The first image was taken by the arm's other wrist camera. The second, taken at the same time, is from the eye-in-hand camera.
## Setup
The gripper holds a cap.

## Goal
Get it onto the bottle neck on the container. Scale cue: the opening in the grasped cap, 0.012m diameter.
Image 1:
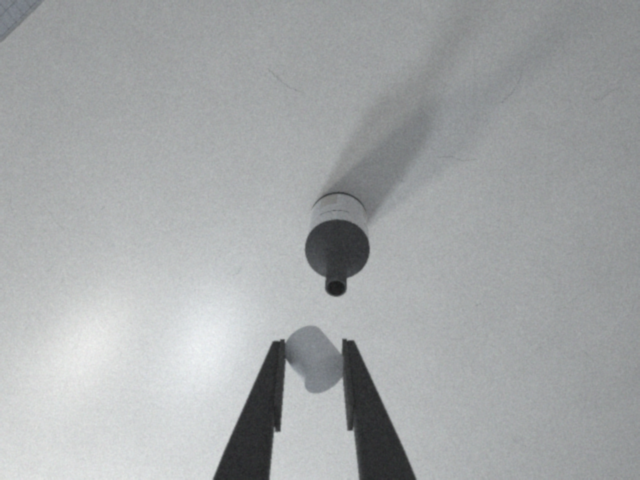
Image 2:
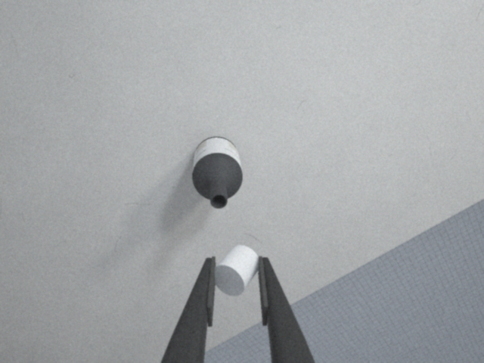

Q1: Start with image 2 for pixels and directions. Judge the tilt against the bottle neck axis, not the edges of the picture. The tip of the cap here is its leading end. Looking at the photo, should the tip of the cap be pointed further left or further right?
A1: It should be pointed further left.

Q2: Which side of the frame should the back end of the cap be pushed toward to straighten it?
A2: Right

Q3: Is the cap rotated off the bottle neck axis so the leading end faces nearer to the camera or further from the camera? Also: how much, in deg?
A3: 3.6° further

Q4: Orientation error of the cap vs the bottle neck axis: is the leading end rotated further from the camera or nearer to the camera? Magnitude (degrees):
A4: 3.6° further

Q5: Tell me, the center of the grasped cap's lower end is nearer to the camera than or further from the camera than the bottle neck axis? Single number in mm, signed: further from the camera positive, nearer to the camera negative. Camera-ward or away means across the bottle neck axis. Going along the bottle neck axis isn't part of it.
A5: 8.6

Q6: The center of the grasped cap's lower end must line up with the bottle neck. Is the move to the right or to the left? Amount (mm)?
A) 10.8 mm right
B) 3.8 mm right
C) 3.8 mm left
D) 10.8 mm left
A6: D
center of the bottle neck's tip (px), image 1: [335, 288]
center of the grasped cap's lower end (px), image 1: [303, 343]
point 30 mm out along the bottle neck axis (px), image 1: [334, 329]
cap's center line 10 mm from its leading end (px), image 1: [316, 360]
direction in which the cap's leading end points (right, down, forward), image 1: [-0.50, -0.44, 0.75]
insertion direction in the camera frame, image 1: [0.04, -0.49, 0.87]
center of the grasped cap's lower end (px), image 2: [244, 259]
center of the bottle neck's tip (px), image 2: [218, 201]
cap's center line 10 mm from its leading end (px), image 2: [235, 271]
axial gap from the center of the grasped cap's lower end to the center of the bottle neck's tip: 47.7 mm
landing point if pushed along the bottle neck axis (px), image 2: [237, 211]
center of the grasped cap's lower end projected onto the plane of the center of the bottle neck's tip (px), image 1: [312, 273]

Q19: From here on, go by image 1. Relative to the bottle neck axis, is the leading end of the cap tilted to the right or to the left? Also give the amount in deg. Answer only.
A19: 32.1° left

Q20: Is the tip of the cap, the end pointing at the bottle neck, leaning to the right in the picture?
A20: No
